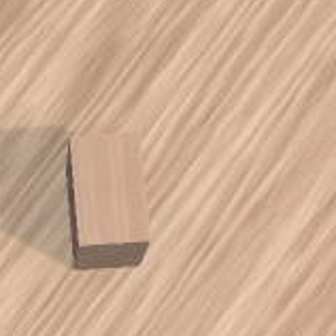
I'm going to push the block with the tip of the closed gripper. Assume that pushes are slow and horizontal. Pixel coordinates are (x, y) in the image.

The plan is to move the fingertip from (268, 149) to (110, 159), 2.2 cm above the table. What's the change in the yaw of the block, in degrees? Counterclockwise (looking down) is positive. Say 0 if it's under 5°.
48
